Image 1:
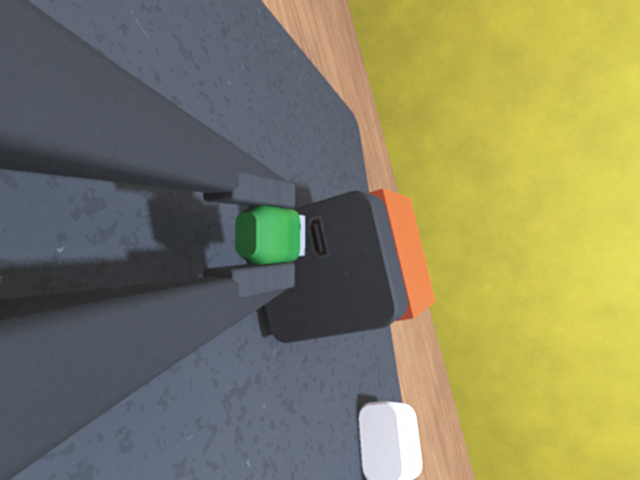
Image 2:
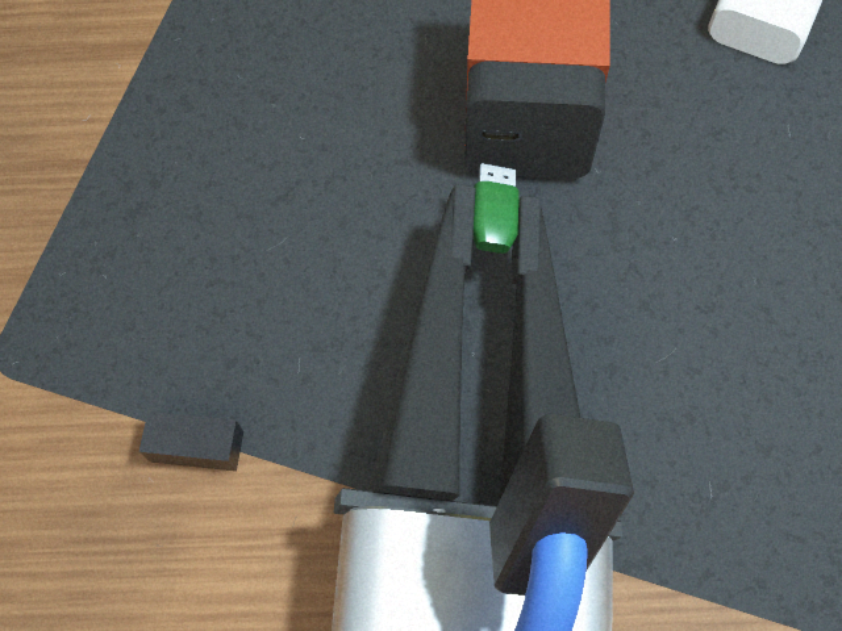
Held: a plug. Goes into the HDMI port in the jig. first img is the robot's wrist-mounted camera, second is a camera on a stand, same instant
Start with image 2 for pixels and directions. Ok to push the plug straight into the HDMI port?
Not yet. Twist the plug 14.0 degrees counterclockwise, as seen from its tail end. Move the plug 0.7 mm right. Then slide it straight in.
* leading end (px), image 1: (299,235)
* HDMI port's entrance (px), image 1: (317,237)
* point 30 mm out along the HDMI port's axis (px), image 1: (278,237)
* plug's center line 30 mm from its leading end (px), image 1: (254,234)
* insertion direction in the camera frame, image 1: [0.42, -0.01, 0.91]
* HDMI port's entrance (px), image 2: (500,136)
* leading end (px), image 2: (497,169)
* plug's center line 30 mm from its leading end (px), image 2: (493,237)
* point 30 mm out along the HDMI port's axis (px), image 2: (497,203)
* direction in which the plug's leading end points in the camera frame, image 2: [0.07, -0.91, 0.40]
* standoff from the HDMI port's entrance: 15.1 mm
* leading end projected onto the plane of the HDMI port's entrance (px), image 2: (498,135)
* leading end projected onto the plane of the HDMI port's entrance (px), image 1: (317,235)
